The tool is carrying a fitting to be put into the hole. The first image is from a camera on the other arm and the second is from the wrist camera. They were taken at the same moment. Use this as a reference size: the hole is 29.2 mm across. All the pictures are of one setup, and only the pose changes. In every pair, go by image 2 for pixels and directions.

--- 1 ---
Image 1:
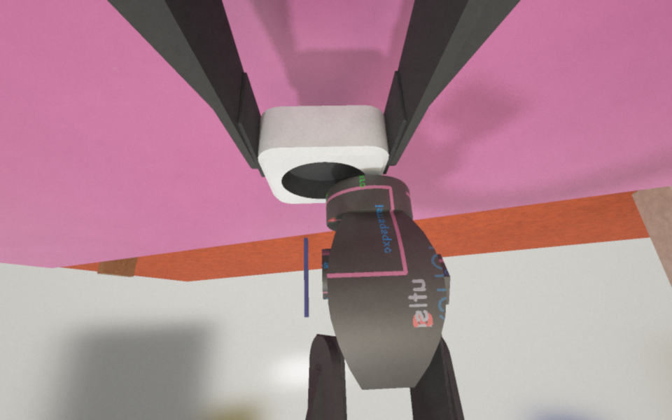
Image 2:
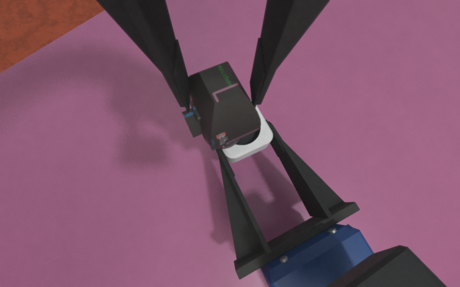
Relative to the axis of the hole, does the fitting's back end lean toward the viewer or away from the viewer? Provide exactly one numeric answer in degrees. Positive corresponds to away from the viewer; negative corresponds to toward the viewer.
0
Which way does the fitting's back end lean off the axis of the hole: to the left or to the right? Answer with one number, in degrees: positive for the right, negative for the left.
0
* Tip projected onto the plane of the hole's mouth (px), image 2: (222, 132)
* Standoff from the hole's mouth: 3 mm

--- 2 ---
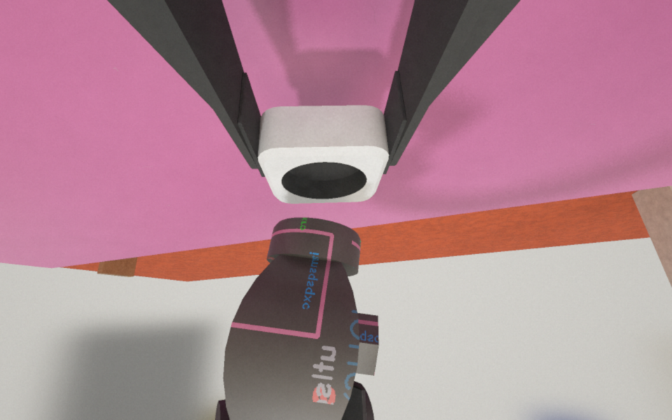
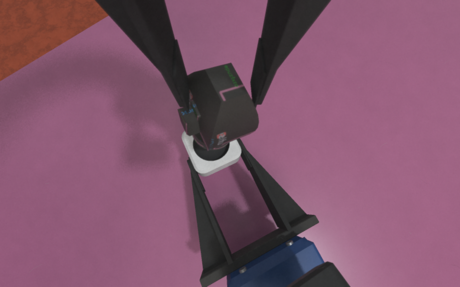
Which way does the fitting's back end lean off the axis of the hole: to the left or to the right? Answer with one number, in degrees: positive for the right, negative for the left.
10
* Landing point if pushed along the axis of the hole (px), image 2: (213, 140)
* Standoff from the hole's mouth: 17 mm
